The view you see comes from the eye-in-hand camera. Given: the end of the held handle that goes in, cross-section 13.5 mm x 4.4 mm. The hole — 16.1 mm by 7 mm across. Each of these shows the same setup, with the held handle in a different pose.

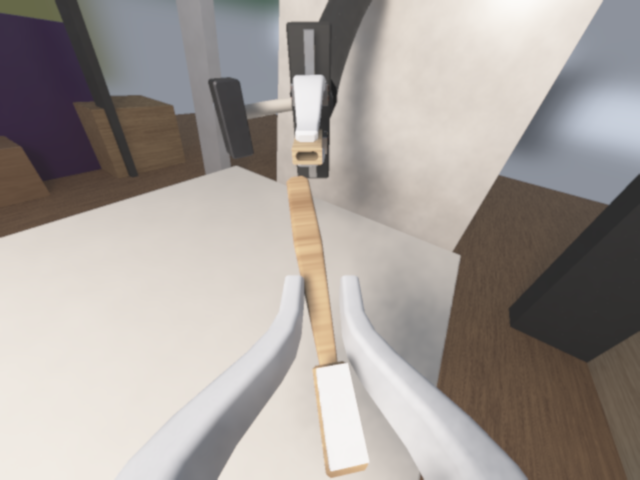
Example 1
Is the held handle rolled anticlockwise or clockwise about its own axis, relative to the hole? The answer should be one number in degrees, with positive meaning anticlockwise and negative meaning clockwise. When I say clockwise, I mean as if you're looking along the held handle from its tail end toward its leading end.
0
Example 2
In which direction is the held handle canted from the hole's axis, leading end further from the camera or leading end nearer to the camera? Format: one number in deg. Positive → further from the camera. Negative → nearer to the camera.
-7
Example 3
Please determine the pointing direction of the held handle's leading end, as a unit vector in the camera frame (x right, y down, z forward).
[-0.16, -0.75, 0.64]

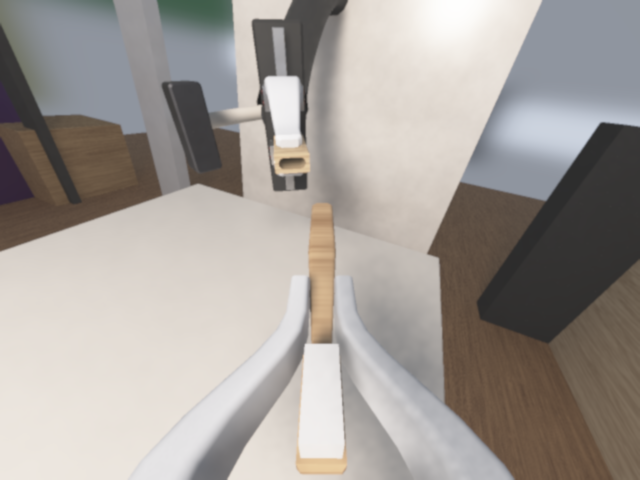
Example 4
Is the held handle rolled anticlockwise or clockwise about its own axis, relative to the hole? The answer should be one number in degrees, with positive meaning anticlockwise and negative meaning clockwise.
0
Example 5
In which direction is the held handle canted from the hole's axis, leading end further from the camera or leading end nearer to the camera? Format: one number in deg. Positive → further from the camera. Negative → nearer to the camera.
+4
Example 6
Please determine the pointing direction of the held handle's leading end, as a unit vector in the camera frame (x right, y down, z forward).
[0.01, -0.57, 0.82]

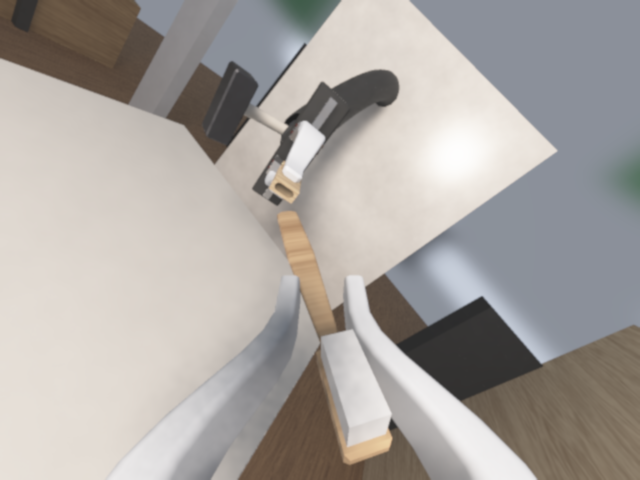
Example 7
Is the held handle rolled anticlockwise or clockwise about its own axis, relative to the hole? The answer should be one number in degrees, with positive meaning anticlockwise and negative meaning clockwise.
+38
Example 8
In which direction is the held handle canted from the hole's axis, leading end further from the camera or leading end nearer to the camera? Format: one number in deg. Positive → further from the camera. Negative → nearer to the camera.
+8
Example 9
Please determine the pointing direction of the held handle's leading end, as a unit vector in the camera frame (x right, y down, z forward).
[-0.26, -0.49, 0.83]

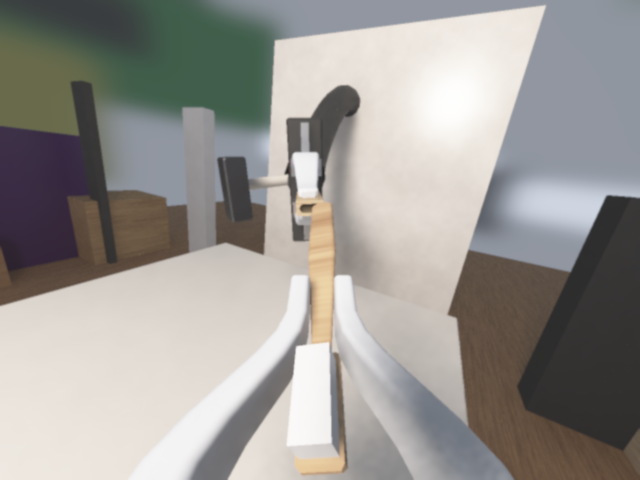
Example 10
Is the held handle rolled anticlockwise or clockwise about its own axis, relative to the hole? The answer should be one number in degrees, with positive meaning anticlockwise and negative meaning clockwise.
+13
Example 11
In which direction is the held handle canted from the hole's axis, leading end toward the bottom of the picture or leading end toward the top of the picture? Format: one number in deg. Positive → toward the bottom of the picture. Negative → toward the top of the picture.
-14
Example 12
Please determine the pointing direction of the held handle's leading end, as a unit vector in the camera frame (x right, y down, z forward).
[0.01, -0.57, 0.82]

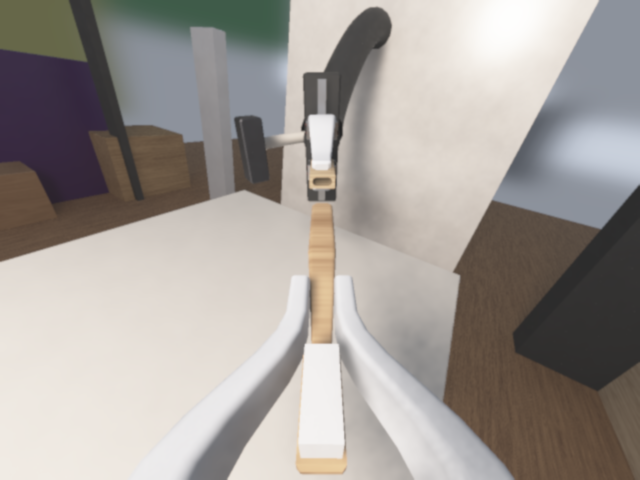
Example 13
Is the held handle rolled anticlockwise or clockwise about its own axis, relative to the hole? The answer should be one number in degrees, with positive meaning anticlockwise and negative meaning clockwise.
0
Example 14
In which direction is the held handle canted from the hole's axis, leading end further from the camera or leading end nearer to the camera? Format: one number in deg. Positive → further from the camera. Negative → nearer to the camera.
0
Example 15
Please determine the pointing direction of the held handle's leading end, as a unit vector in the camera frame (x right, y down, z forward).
[0.01, -0.57, 0.82]

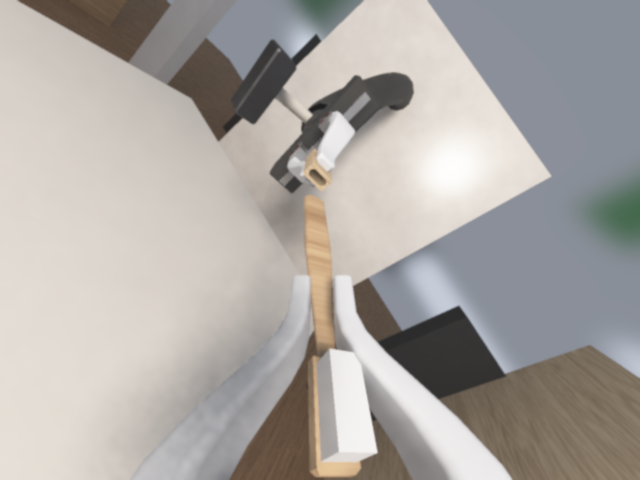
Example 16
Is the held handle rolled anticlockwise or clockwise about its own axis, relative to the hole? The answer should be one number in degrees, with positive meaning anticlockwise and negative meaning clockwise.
+22
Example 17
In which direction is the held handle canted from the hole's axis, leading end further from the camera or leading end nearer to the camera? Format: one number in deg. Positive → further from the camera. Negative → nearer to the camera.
-3
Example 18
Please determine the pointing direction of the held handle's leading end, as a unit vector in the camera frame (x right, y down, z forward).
[-0.06, -0.62, 0.78]
